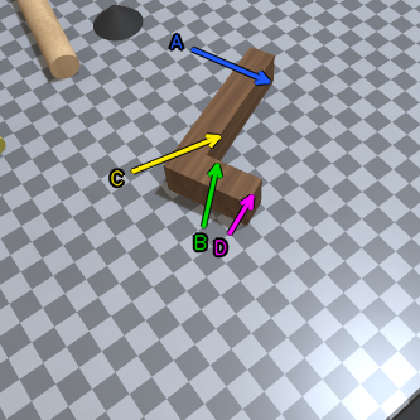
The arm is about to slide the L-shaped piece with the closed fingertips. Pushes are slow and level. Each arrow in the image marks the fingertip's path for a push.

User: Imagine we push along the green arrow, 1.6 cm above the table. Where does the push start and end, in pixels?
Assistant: From [203, 226] to [217, 165]

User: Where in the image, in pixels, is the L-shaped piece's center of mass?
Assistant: [224, 136]

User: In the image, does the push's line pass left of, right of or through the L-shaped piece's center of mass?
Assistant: Through it

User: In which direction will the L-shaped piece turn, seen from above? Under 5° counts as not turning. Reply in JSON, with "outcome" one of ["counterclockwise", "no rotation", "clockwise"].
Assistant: {"outcome": "no rotation"}
